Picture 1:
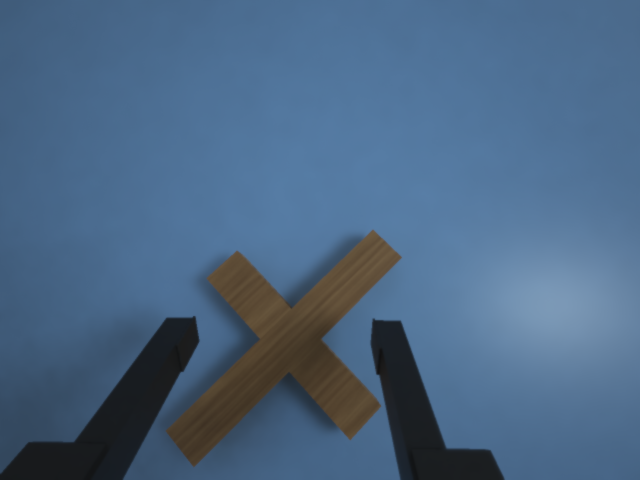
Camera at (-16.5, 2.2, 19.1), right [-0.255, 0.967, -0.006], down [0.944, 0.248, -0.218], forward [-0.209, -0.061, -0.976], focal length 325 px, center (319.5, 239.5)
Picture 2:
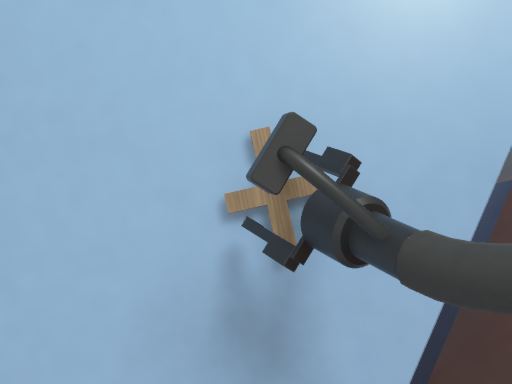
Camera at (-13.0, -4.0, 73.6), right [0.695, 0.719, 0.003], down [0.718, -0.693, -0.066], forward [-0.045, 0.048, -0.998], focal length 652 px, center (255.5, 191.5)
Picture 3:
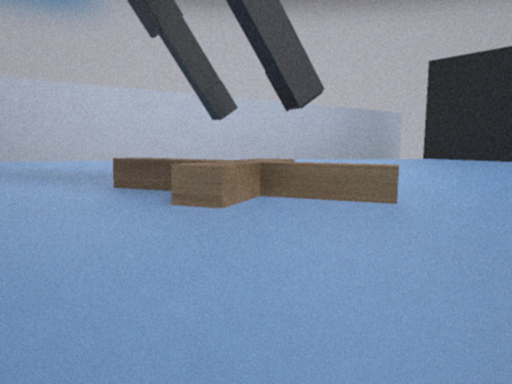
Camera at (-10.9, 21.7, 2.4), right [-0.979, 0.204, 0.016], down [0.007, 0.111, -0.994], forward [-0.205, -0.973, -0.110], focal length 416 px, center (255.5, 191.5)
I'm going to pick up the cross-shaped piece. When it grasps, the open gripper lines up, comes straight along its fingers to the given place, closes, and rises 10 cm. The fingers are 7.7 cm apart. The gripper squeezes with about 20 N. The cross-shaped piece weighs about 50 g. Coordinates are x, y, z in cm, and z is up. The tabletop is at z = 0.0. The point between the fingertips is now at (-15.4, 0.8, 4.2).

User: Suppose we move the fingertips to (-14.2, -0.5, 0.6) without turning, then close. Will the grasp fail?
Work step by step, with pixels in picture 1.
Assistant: Open fingertips: (194, 341) and (334, 343)
Their height above the table: 0.6 cm
Way in: a finger hits the cross-shaped piece at (335, 376).
Answer: Yes.

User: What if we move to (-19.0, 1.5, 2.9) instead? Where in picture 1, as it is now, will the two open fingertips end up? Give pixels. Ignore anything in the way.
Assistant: (244, 260) and (396, 262)

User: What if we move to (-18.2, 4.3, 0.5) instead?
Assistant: (298, 291) and (434, 293)

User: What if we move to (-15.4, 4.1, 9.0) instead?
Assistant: (244, 366) and (507, 370)

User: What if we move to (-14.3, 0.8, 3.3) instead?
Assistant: (197, 350) and (363, 352)

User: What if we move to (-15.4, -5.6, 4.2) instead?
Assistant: (65, 291) and (233, 293)

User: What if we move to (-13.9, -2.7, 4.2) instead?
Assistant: (113, 340) and (287, 343)

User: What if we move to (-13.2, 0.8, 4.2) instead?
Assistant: (181, 378) and (360, 381)
